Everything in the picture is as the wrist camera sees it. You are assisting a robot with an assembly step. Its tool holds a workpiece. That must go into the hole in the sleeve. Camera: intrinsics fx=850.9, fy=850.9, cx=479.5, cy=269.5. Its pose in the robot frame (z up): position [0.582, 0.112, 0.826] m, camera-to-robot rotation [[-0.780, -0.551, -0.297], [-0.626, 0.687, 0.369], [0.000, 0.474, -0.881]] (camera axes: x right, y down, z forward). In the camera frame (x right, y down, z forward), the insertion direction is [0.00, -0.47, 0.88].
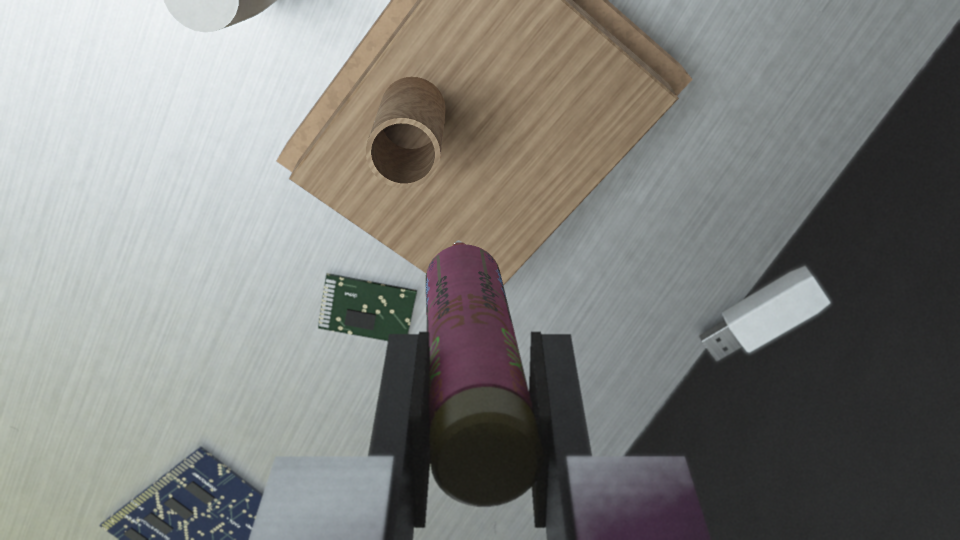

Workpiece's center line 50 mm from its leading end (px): (471, 344)
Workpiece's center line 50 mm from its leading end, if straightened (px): (452, 370)
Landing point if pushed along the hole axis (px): (461, 184)
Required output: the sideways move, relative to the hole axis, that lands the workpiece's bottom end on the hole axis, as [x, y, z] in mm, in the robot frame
[17.1, 2.8, 0.0]
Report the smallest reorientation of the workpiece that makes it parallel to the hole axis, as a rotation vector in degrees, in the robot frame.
[-7, -1, 0]
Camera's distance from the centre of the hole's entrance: 22.4 cm
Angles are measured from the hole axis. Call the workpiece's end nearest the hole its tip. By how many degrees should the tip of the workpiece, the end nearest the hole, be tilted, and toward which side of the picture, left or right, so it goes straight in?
3° to the right
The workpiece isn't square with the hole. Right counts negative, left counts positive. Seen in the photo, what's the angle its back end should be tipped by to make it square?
3°
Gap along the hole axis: 35.1 mm
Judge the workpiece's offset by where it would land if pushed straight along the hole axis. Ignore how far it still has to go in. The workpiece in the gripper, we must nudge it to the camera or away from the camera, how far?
To the camera, 6.2 mm.
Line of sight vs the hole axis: 21°
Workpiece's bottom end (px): (458, 243)
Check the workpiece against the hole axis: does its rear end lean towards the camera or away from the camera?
Towards
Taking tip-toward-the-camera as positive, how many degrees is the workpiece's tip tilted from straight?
-6 degrees
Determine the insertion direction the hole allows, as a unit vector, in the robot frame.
[0.00, 0.00, -1.00]
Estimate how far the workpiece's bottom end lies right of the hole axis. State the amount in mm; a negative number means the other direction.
16.2
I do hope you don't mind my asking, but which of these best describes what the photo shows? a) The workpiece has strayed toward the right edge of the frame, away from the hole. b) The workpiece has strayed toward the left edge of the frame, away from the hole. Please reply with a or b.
a
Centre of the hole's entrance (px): (403, 153)
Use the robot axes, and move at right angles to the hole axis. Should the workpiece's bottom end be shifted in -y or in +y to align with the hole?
+y
